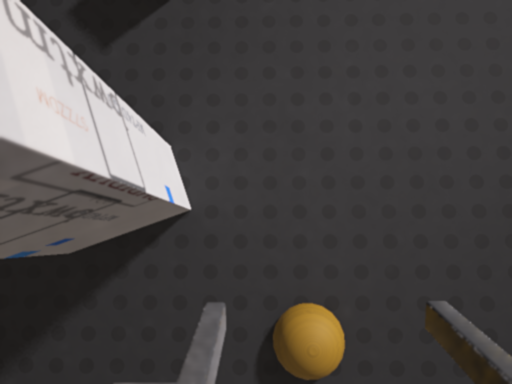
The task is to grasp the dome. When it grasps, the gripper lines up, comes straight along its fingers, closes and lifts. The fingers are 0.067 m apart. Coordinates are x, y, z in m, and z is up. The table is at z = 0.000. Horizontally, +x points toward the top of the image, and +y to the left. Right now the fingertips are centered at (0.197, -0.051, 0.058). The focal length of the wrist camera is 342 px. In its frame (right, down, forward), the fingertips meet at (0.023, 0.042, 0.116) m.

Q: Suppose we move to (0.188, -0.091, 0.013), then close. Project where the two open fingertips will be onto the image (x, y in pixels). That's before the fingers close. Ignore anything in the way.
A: (321, 314) and (467, 313)

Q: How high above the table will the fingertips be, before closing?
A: 0.013 m

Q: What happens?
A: A finger hits the dome on the way in.

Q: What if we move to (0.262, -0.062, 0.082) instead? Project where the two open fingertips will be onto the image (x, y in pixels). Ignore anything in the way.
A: (254, 105) and (486, 100)

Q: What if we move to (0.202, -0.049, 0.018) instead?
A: (231, 285) and (379, 284)
